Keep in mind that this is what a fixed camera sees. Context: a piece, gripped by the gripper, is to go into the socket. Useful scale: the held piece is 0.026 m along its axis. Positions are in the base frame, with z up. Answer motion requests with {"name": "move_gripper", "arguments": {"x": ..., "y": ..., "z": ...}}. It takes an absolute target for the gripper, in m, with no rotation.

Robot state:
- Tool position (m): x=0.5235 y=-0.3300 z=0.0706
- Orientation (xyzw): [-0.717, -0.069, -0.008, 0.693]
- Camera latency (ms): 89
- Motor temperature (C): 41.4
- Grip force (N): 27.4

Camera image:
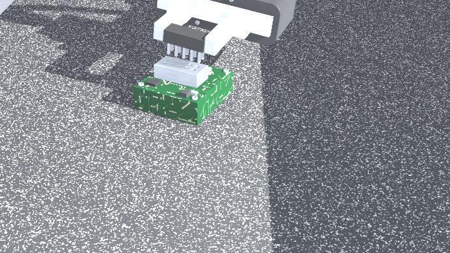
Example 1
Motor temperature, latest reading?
41.4 C
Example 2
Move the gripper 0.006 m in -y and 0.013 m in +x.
{"name": "move_gripper", "arguments": {"x": 0.5365, "y": -0.3360, "z": 0.0706}}
